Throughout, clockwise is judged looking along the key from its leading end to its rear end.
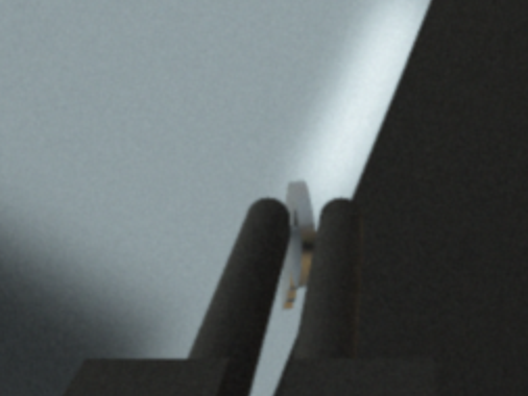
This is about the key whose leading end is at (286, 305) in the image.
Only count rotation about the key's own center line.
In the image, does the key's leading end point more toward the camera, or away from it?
Away

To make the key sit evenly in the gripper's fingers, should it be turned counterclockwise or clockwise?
Counterclockwise
